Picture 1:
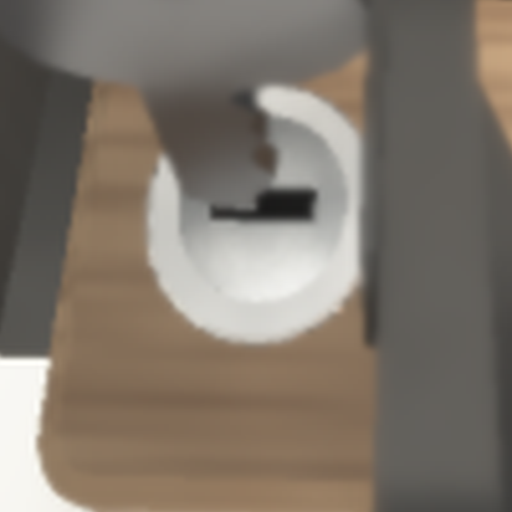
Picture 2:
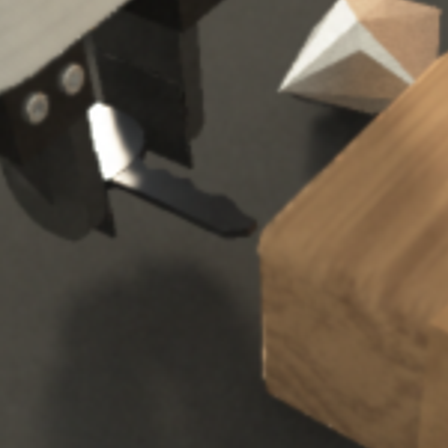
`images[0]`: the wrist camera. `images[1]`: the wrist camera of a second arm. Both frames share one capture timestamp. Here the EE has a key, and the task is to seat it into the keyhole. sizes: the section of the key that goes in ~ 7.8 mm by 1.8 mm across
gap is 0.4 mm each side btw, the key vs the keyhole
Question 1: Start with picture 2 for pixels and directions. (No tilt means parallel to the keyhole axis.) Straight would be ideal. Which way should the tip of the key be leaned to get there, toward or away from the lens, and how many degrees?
Away from the lens, 2°
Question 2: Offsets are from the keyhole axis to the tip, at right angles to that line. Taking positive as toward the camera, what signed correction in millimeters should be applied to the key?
-2 mm
